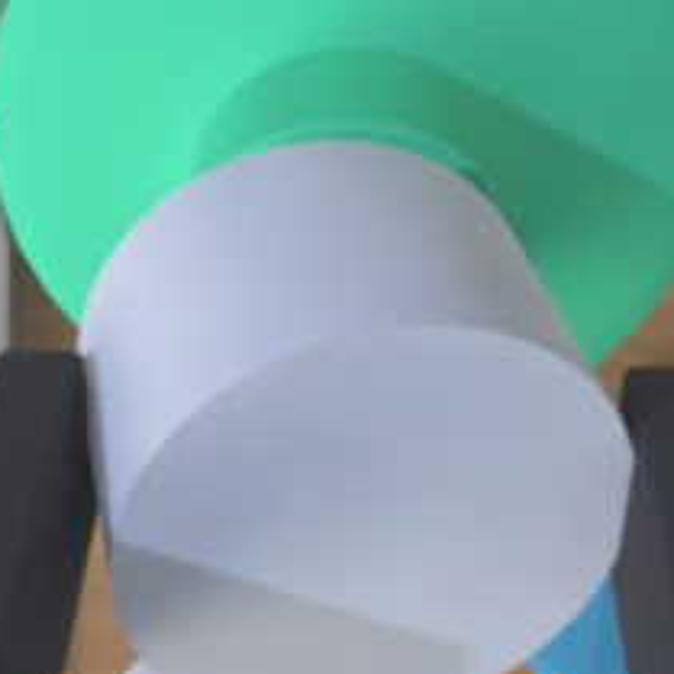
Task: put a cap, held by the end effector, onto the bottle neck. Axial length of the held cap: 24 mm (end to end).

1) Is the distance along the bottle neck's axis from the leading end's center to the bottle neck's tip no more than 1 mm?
No
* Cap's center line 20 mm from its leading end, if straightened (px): (299, 507)
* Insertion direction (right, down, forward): [0.01, -0.61, 0.80]
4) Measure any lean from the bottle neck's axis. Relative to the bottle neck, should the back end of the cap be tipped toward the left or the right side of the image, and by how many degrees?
Toward the left side, 14 degrees
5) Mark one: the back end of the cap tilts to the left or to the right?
right
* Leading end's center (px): (309, 342)
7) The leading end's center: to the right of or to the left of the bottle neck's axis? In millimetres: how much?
Left, 3.3 mm
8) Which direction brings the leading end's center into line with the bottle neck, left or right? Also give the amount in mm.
Right, 3.3 mm
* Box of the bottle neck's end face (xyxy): [179, 130, 524, 415]
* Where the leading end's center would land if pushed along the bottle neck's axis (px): (314, 270)
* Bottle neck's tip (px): (352, 282)
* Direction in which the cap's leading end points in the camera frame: [-0.23, -0.59, 0.77]
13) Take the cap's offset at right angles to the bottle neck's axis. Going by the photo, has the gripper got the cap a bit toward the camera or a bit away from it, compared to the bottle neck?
A bit toward the camera, 1.1 mm.
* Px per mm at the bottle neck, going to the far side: 9.4
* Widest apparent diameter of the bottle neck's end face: 344 px
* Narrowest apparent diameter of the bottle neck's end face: 284 px
